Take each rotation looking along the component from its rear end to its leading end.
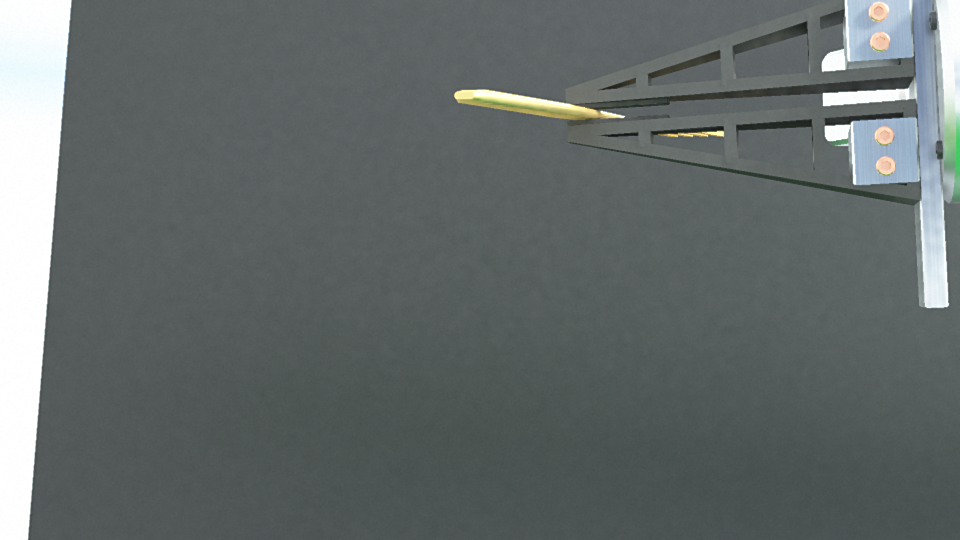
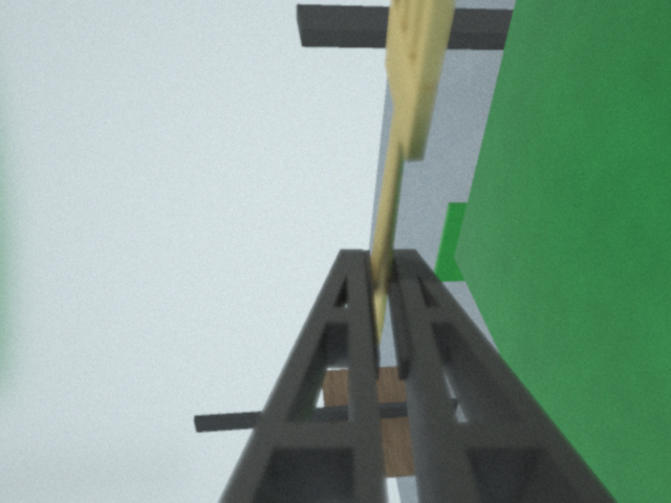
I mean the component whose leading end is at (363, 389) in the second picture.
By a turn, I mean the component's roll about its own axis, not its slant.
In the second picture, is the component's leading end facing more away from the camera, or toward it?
away
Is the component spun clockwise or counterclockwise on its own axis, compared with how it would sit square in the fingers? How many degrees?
5° counterclockwise
